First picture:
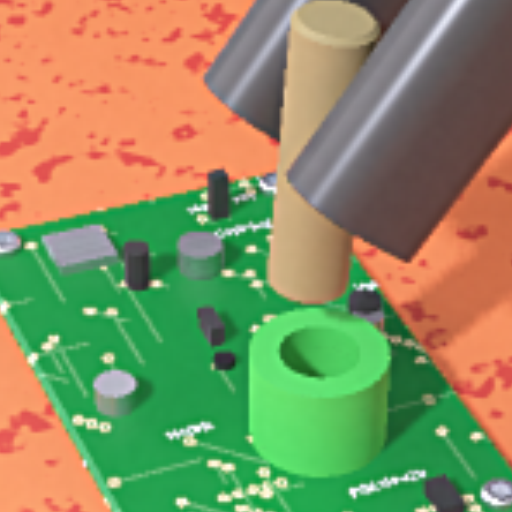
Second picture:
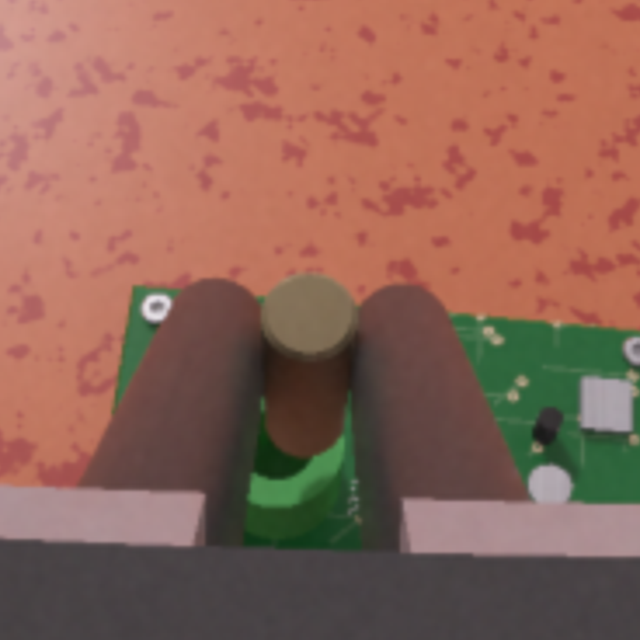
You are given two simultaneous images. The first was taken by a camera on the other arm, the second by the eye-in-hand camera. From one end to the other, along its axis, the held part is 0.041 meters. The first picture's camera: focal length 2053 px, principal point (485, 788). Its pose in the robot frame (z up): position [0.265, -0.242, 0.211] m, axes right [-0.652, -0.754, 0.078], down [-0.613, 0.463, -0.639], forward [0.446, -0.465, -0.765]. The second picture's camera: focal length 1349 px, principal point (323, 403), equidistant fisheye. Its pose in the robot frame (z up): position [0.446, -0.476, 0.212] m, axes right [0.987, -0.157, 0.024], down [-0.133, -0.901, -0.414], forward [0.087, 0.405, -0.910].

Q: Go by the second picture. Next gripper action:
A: Swing the held part's tail end 5.3° further from the camera, pivoting on its leading end. Move the held part 4 mm to the left. Then slide it straight in.
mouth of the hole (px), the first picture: (319, 351)
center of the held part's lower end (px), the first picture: (307, 283)
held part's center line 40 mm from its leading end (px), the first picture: (335, 26)
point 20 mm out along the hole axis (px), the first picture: (322, 238)
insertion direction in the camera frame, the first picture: [-0.08, 0.64, 0.76]
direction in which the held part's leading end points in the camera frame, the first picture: [-0.16, 0.67, 0.73]
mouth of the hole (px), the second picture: (276, 443)
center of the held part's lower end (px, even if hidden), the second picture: (305, 421)
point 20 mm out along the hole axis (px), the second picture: (275, 389)
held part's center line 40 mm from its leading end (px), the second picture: (309, 317)
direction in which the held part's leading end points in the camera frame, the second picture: [-0.03, 0.33, 0.94]
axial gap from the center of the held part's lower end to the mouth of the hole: 9 mm
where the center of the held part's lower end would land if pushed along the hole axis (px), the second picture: (304, 445)
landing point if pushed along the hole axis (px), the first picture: (306, 335)

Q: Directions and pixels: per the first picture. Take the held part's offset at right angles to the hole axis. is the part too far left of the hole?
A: yes
